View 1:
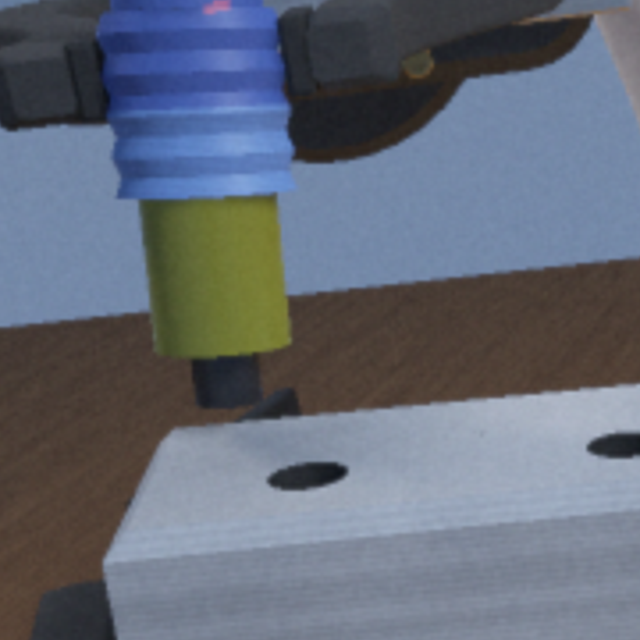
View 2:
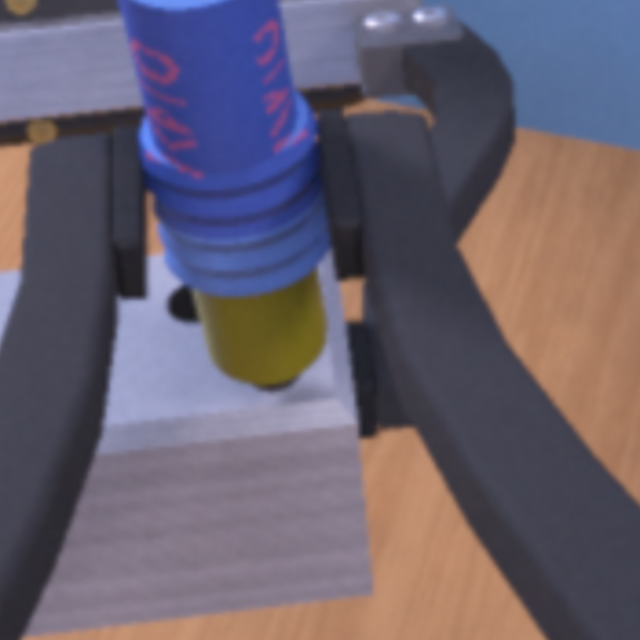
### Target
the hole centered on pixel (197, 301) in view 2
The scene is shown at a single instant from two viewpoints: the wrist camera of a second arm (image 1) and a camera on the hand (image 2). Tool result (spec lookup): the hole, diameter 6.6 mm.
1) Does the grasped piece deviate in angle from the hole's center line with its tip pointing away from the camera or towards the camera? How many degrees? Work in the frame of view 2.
6.9° away
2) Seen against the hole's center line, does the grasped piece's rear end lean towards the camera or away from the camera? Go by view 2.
towards
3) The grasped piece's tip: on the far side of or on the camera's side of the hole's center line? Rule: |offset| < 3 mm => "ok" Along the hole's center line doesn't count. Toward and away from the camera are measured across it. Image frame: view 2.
camera's side
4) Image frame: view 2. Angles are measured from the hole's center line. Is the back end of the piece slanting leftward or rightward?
It slants leftward.
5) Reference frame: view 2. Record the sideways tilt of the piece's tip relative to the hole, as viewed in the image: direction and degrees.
Right, 2.6°
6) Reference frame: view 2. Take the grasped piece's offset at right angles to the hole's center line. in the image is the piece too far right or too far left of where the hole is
too far right
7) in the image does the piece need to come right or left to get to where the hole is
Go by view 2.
left
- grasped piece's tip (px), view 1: [229, 403]
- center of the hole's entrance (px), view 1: [307, 475]
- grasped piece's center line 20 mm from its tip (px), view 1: [205, 170]
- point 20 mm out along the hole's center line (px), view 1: [271, 231]
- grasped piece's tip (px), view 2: [274, 369]
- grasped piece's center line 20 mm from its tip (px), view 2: [245, 227]
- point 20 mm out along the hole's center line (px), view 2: [172, 147]
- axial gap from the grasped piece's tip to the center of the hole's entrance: 3 mm
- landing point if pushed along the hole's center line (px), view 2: [276, 388]
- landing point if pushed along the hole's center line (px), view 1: [234, 430]
